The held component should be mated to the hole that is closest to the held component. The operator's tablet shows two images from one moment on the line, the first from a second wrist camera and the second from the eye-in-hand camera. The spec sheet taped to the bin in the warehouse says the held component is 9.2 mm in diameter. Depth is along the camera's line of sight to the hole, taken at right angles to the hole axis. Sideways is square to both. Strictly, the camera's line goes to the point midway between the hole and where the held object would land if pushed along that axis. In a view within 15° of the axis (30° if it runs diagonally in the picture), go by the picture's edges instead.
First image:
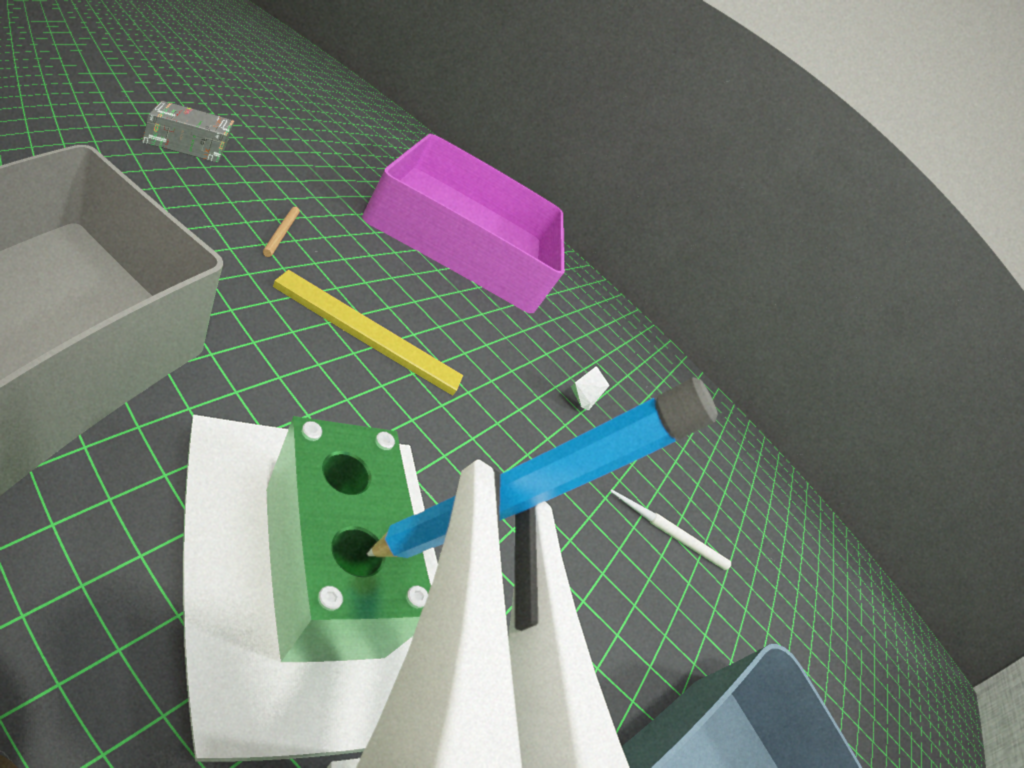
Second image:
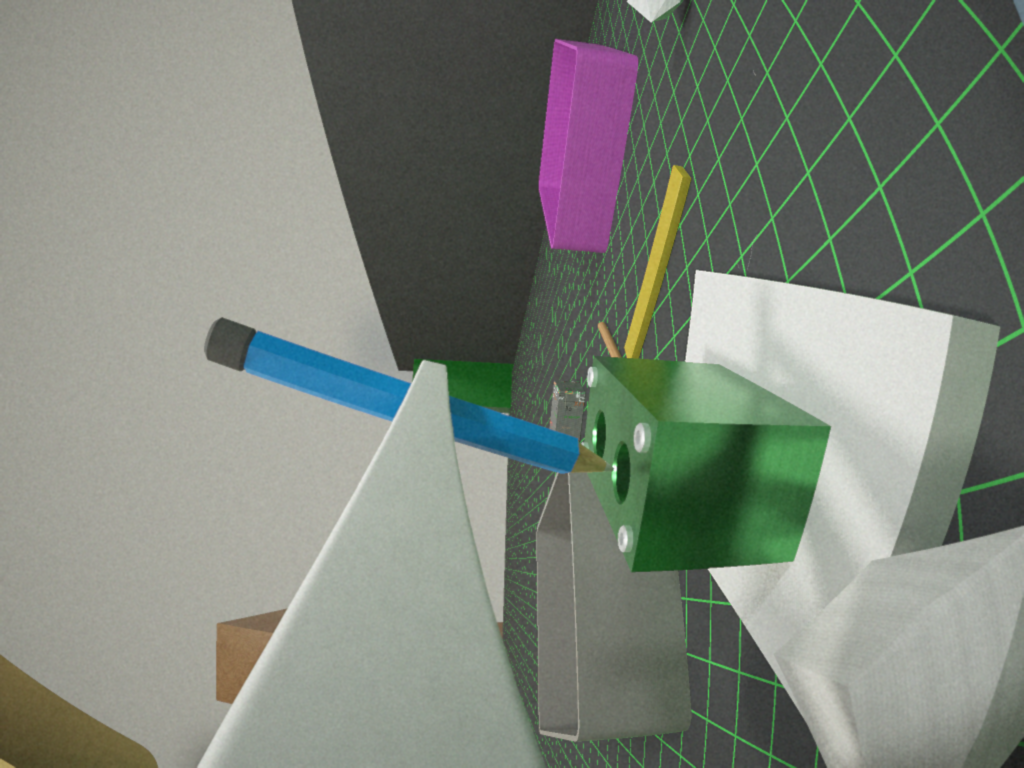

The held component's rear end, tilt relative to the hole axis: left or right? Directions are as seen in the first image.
right
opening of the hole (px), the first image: [358, 551]
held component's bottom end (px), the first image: [368, 554]
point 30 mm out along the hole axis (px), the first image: [399, 494]
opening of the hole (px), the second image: [621, 472]
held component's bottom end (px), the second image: [613, 469]
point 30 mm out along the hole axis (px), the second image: [496, 468]
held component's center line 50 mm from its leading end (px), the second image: [408, 405]
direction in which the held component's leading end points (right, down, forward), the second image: [0.90, 0.32, 0.29]
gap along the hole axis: 3 mm
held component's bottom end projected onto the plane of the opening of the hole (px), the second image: [624, 469]
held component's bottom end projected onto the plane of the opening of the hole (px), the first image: [365, 558]
